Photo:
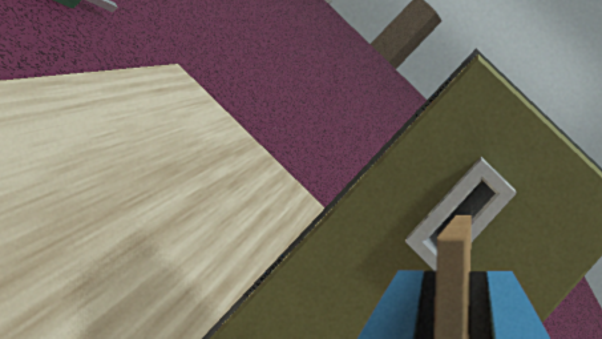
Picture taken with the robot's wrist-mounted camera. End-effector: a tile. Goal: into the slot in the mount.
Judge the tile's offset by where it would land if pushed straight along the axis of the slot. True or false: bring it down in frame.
False

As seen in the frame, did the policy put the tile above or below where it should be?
Below

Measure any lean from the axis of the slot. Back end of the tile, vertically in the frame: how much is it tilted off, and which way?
11°, up

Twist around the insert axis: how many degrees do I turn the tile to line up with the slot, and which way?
43°, clockwise

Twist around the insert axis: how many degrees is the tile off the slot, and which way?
43°, counterclockwise

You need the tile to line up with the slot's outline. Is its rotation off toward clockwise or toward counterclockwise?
It's off toward counterclockwise.
